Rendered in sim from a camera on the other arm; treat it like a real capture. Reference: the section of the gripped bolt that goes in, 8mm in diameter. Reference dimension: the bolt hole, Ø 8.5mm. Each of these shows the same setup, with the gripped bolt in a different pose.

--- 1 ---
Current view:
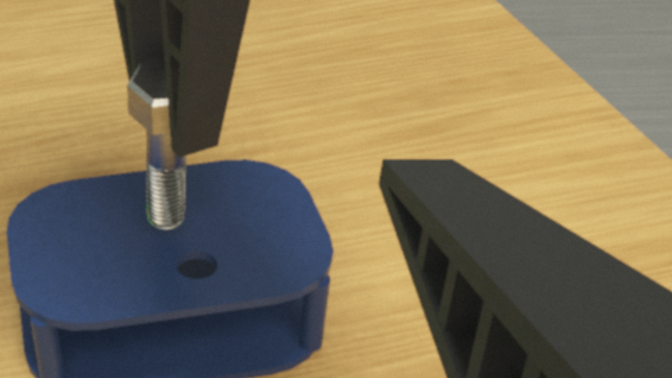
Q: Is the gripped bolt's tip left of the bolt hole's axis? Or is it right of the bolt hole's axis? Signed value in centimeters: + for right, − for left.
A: -0.6
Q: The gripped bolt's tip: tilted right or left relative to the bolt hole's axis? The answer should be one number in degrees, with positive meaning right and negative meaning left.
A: -2
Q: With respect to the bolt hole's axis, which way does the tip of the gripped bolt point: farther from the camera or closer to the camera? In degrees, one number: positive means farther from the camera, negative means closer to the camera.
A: +10
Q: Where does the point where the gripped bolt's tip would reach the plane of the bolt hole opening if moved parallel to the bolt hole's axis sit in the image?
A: (166, 231)

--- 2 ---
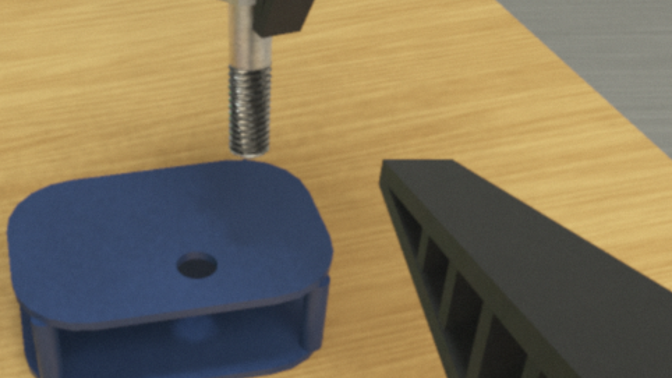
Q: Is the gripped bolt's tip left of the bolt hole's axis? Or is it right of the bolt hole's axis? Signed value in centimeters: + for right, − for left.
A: +1.0
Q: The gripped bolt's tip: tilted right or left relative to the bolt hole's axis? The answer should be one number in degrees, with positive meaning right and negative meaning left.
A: +1
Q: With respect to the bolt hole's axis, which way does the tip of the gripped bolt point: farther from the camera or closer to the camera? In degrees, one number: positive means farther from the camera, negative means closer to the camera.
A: -8
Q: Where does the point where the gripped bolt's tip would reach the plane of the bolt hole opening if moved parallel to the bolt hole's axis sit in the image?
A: (244, 246)

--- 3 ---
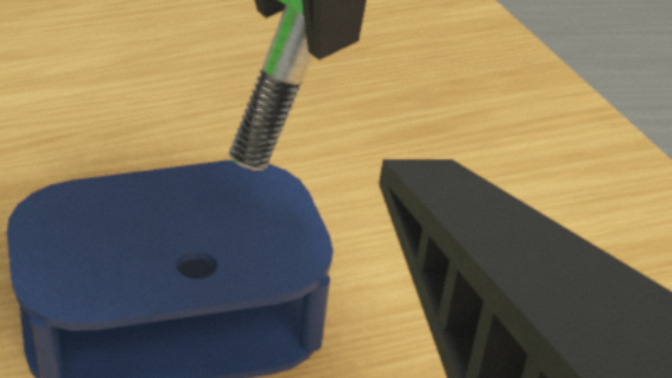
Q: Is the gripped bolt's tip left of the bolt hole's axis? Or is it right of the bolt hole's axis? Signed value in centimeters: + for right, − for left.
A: +0.9
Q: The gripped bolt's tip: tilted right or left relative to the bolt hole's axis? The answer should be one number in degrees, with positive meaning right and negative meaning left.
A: -19
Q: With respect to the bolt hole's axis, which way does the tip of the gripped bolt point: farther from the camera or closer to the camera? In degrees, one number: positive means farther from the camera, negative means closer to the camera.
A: -11
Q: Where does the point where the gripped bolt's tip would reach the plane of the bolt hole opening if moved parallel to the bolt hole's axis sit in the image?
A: (242, 264)

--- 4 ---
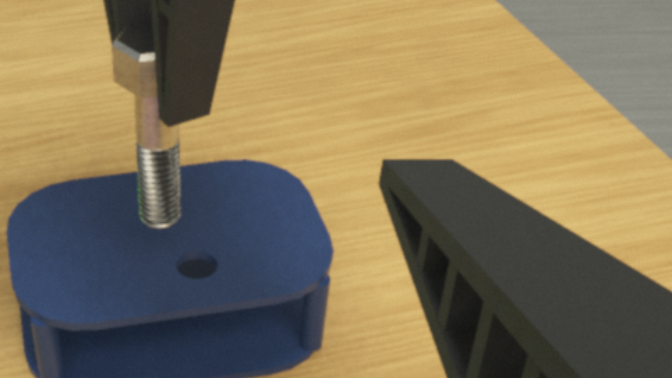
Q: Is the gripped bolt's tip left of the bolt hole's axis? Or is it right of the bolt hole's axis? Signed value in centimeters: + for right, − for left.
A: -0.7
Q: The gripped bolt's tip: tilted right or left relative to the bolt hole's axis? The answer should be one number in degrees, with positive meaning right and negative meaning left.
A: 0
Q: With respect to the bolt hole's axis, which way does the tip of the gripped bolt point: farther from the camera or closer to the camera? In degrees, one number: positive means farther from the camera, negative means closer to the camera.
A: 0
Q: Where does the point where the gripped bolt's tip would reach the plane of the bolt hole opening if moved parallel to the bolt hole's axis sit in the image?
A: (162, 277)

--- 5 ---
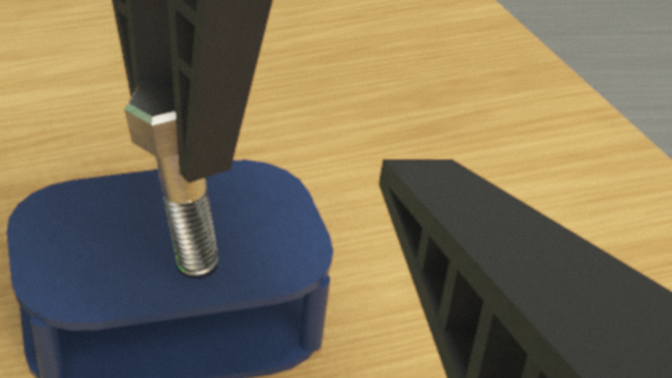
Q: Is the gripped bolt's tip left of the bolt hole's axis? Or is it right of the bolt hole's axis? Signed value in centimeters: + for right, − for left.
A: 0.0
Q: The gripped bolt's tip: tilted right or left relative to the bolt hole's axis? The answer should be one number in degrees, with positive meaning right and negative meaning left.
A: +8
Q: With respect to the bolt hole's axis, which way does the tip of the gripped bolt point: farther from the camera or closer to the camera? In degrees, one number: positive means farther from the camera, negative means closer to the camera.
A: +2
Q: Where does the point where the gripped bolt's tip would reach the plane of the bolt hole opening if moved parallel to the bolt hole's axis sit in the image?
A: (197, 301)

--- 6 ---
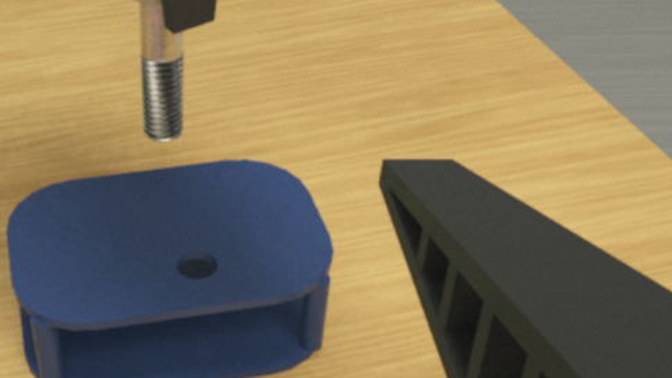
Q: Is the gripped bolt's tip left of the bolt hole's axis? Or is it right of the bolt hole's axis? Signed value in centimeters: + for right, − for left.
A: -0.6
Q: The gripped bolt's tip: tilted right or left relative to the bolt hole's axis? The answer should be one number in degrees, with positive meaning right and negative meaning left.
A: -1
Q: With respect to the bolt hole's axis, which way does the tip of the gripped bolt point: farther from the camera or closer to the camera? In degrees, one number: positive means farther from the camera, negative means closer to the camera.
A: +1
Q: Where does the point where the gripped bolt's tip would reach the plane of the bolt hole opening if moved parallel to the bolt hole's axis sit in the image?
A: (166, 230)

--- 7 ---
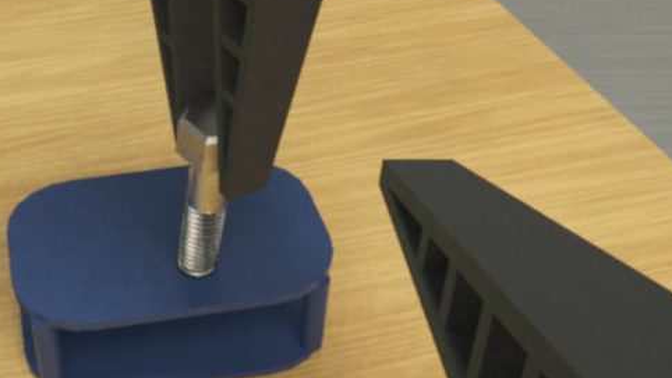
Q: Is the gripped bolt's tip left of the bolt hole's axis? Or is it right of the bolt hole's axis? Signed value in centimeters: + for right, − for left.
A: 0.0
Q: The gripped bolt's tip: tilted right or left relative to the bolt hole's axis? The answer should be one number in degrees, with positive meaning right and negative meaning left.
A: -6
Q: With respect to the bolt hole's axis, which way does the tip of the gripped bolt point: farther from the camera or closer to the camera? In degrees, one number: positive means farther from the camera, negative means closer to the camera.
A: +5
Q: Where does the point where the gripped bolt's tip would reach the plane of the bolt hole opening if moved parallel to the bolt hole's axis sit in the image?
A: (196, 265)

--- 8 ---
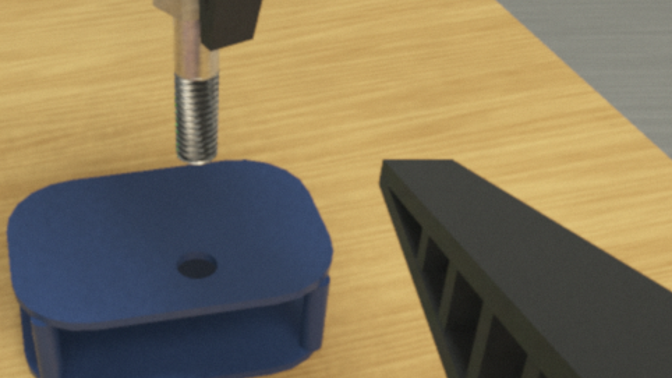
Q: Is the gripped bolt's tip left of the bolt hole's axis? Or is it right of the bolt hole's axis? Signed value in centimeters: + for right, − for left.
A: 0.0
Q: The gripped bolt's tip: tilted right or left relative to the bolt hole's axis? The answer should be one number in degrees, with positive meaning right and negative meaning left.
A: 0
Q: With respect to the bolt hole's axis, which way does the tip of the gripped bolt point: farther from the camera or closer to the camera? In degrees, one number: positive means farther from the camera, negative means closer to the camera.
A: 0
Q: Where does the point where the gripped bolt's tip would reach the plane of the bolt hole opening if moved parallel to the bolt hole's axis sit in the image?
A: (196, 265)
